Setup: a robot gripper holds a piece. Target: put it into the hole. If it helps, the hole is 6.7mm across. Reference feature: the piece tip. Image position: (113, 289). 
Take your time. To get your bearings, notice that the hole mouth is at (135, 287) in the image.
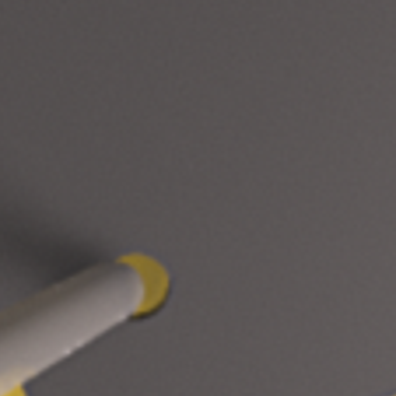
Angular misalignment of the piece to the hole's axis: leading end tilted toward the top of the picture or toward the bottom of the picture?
down

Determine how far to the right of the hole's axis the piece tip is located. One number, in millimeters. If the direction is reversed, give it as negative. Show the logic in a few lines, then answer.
Leading end at (113, 289), hole at (135, 287)
Gap along the axis ≈ 0.7 mm
Pushed straight in, it lands at (113, 288)
Its miss has a component of 22.3 px to the left
Scale that way ≈ 10.21 px/mm
Offset = 22.3 / 10.21 = 2.2 mm
Final answer: -2.2

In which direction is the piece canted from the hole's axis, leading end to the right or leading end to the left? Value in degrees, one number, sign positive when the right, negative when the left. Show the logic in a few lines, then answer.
Leading end at (113, 289)
30 mm back along its center line: (52, 323)
If it were straight, that would be at (116, 339)
The difference has a component of 64.5 px to the left
At about 11.57 px/mm, that's 64.5 / 11.57 = 5.6 mm
Its rear end leans asin(5.6 / 30) = 11° that way, so its leading end points to the right
Final answer: 11
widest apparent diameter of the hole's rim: 68 px
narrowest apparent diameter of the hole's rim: 66 px
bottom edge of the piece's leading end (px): (112, 319)
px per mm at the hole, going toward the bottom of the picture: 9.9
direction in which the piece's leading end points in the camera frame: [0.36, -0.08, 0.93]
